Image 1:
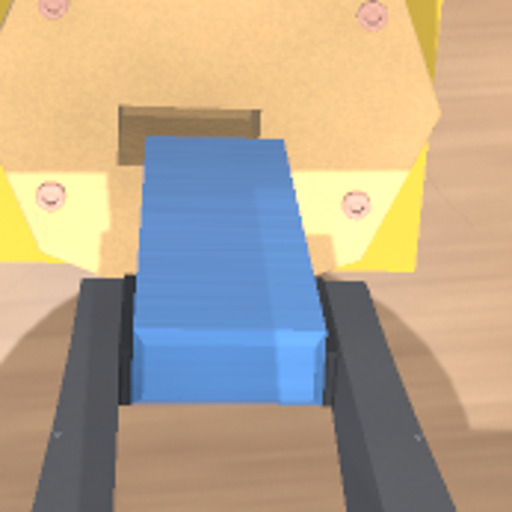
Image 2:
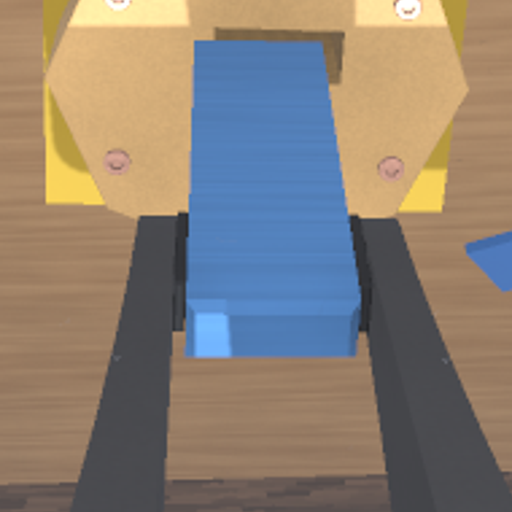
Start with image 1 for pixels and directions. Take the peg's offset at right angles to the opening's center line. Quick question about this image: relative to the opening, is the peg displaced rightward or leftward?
It's displaced rightward.
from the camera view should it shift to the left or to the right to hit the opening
to the left
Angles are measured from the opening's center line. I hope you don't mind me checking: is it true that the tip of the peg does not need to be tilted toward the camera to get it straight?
No
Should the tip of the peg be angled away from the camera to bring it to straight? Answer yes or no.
no
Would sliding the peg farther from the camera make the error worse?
Yes
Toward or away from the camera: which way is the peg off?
Away from the camera
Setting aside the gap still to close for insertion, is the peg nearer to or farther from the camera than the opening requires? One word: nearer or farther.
farther
